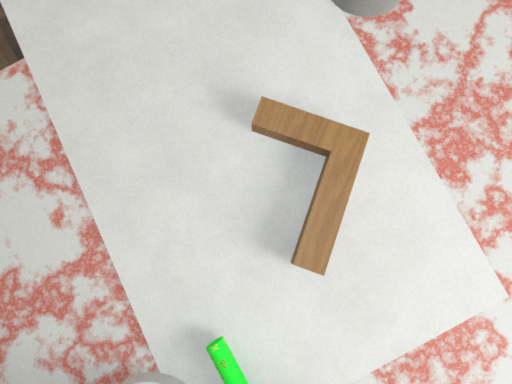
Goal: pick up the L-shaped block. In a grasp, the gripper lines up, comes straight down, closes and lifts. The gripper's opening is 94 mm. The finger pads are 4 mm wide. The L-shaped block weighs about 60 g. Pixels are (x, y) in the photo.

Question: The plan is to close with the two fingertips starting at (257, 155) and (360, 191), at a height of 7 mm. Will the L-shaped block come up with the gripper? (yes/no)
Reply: yes
